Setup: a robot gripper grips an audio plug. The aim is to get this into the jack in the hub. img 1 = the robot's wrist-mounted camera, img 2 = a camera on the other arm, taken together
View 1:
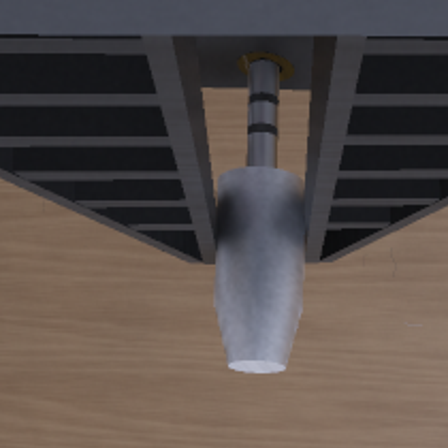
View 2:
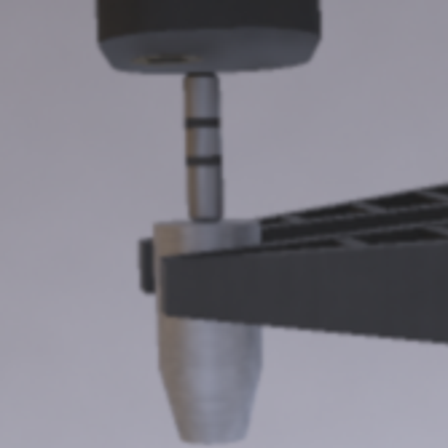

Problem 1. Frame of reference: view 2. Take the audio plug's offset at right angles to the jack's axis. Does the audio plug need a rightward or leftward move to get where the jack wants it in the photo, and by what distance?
Leftward, 3 mm
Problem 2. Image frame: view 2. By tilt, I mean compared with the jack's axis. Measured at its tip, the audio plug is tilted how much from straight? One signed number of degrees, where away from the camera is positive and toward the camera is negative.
-4.0°
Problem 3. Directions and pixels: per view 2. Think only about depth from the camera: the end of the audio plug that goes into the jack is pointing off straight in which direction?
Toward the camera
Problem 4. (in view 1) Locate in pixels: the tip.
(264, 63)
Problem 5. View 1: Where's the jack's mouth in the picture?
(265, 67)
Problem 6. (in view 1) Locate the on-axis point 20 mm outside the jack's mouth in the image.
(249, 234)
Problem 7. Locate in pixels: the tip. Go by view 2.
(201, 72)
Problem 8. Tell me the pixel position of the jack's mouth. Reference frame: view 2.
(166, 59)
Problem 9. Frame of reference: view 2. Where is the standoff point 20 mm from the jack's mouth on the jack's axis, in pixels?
(177, 274)
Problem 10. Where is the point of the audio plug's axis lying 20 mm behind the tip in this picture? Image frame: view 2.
(208, 284)
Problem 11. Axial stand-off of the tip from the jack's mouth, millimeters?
1 mm
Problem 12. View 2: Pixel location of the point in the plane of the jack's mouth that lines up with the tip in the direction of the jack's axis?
(200, 59)
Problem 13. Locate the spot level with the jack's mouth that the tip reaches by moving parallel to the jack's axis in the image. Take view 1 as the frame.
(265, 53)
